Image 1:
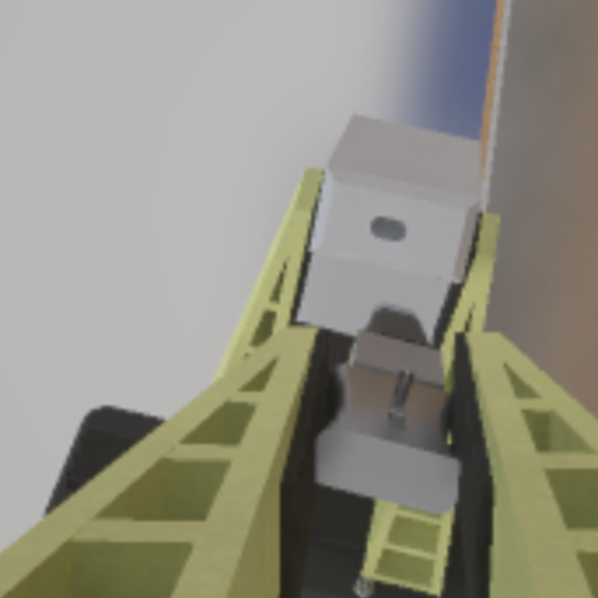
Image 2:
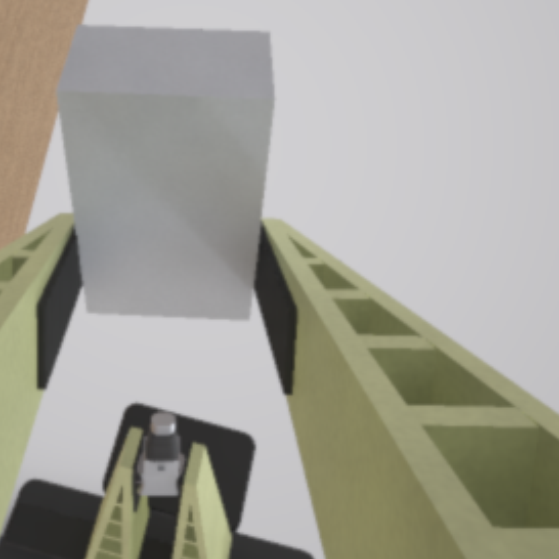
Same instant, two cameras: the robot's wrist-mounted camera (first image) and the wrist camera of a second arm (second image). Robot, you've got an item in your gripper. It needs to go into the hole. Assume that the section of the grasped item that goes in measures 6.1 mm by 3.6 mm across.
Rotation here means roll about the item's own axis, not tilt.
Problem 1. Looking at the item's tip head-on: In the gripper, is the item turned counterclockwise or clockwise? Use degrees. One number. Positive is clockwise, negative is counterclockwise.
-14
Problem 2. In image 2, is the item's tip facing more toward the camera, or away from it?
Toward
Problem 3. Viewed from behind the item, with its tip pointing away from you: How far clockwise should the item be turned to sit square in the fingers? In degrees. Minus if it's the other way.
-14
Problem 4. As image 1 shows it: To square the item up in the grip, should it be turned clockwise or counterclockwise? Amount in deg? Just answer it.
Counterclockwise, 14°
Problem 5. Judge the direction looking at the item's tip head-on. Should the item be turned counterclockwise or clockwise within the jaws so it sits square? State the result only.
Clockwise
